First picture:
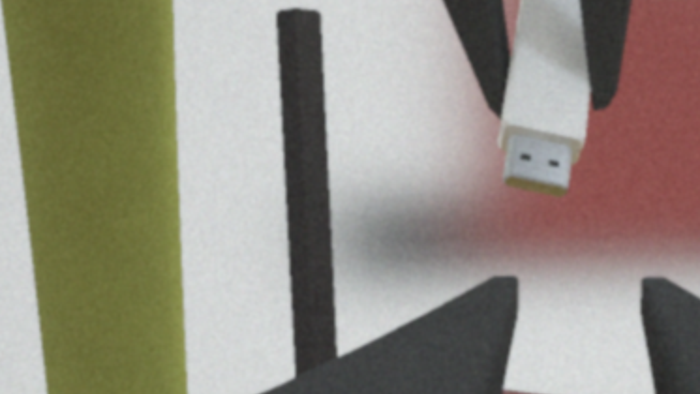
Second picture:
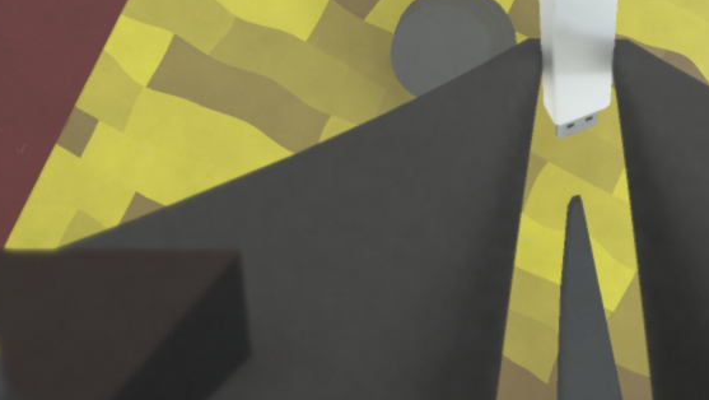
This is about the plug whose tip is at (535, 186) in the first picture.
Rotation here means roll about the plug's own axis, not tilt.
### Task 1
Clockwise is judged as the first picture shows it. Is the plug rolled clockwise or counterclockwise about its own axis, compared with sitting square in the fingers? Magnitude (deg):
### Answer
Clockwise, 25°
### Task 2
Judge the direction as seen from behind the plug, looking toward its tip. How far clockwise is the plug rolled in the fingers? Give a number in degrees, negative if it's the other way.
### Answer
-25
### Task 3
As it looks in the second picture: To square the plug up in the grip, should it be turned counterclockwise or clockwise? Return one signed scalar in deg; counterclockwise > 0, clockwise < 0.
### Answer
-25
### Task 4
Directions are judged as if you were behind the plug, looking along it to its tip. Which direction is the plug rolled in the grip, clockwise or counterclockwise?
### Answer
Counterclockwise
